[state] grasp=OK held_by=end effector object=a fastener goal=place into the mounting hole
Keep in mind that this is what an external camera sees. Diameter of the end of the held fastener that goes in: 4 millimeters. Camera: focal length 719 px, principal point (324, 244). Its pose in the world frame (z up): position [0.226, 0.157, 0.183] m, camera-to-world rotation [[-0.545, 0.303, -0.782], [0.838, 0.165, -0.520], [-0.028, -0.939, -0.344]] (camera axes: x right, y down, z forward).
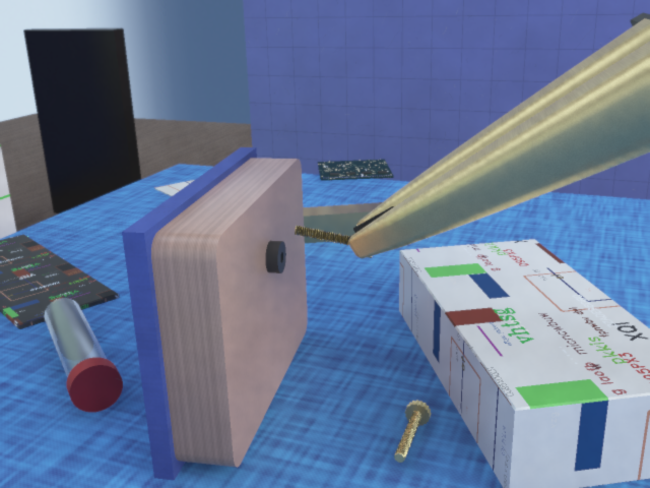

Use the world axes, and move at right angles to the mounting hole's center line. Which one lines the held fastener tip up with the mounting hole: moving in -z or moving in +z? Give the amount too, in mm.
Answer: -z, 11.1 mm
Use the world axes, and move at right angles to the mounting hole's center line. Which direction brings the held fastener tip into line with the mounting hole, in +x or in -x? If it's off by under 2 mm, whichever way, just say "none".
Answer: none
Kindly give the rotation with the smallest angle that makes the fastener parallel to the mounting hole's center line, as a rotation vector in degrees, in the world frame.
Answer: [9, 3, 0]
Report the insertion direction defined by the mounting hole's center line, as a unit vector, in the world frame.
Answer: [0.37, -0.93, 0.00]
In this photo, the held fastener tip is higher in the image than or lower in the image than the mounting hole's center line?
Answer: higher
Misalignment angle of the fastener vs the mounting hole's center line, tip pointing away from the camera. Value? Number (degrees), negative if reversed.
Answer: -3
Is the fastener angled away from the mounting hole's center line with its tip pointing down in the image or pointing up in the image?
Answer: up
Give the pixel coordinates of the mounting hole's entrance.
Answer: (282, 257)
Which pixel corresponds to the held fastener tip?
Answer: (295, 229)
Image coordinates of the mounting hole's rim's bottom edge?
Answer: (281, 262)
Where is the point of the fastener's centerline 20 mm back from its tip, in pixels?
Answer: (346, 240)
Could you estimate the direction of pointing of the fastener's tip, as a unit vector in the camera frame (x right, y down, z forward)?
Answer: [-0.97, -0.20, 0.15]
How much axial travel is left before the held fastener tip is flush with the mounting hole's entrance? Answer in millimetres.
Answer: 5.7 mm
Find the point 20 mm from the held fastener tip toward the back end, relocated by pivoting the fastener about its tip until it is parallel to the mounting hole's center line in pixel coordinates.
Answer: (347, 231)
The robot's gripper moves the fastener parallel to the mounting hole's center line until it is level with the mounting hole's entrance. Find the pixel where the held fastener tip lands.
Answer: (281, 229)
